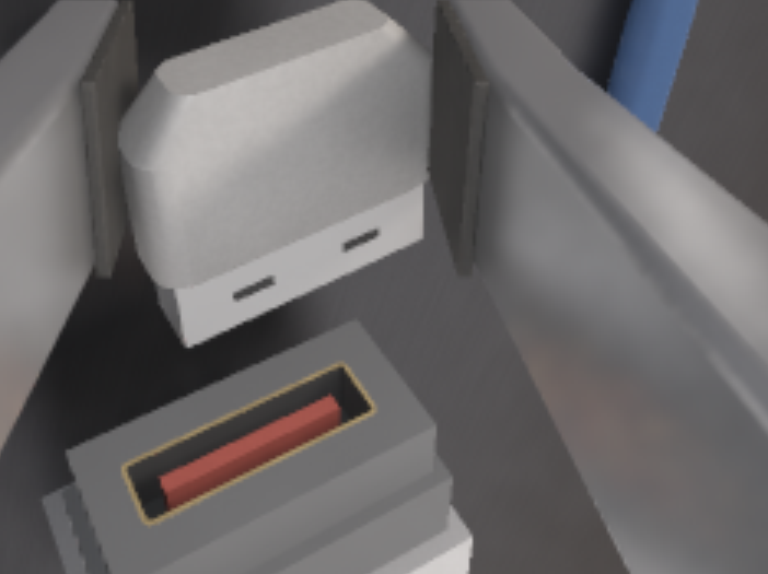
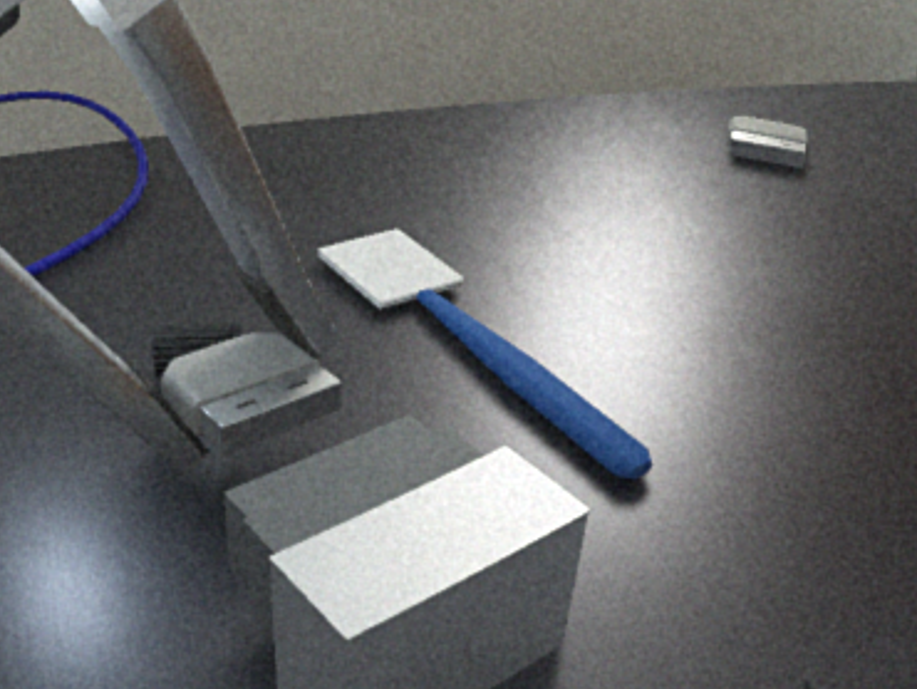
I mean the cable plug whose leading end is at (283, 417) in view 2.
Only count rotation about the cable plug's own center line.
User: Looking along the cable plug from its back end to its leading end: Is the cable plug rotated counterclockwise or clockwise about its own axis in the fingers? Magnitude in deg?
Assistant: Counterclockwise, 29 degrees
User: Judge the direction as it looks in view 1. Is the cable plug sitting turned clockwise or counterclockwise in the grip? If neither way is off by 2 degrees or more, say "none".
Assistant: Counterclockwise
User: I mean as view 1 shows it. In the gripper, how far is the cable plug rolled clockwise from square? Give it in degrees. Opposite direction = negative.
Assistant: -29
